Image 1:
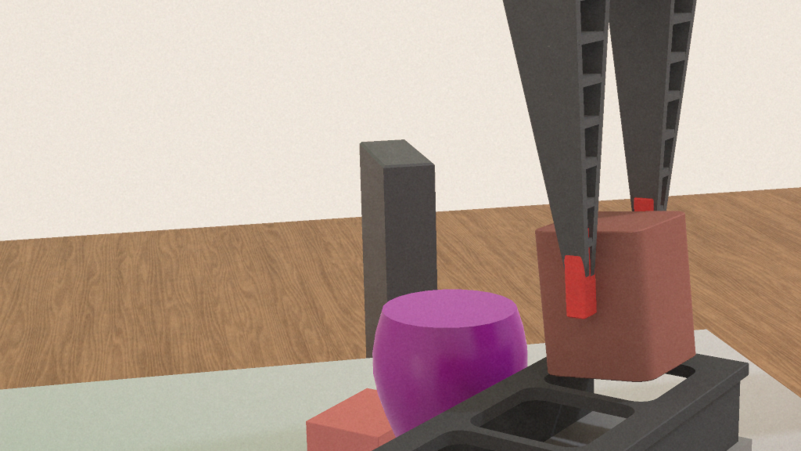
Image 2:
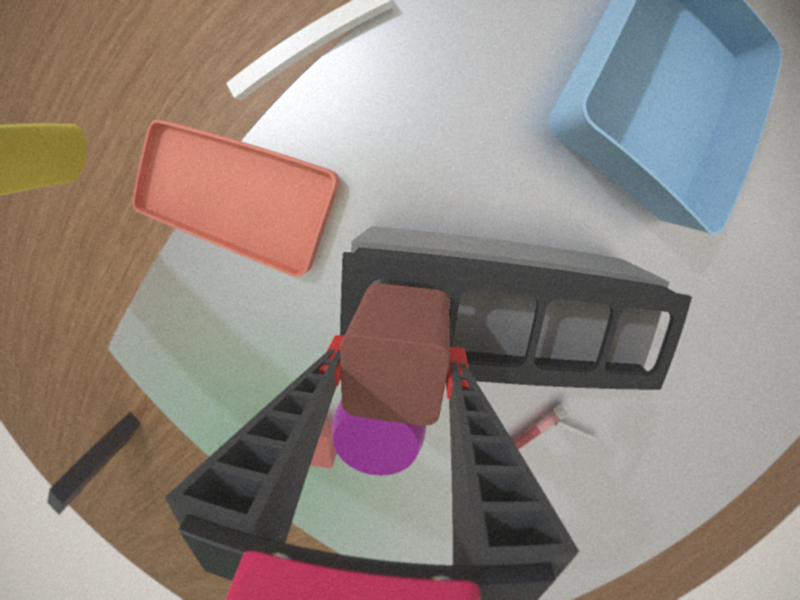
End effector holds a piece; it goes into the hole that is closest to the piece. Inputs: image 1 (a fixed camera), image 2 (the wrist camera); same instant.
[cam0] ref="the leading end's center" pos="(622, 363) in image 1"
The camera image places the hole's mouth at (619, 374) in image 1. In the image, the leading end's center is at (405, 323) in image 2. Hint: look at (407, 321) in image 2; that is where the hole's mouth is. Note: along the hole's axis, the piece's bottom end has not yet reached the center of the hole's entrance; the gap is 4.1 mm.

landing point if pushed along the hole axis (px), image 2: (405, 320)
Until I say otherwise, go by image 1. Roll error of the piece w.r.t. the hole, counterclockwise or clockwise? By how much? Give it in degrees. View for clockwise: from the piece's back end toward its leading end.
0°
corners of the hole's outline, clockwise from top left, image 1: (536, 381), (595, 348), (701, 368), (647, 404)
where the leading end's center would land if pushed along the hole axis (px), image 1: (622, 374)
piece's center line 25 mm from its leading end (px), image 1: (616, 300)
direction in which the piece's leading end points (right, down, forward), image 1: [0.10, 0.98, 0.14]
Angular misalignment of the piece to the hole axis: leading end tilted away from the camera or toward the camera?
toward
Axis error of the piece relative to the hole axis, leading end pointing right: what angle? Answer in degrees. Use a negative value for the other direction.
5
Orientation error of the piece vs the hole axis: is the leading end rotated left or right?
right
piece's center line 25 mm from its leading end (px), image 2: (400, 347)
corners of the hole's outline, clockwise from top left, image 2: (369, 278), (453, 286), (442, 361), (365, 353)
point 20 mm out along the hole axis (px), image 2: (404, 335)
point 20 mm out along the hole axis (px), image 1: (620, 325)
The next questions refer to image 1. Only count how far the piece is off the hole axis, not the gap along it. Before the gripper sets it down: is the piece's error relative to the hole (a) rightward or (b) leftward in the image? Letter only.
a
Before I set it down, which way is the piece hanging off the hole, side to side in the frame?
Right
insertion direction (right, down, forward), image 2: [0.08, -0.31, 0.95]
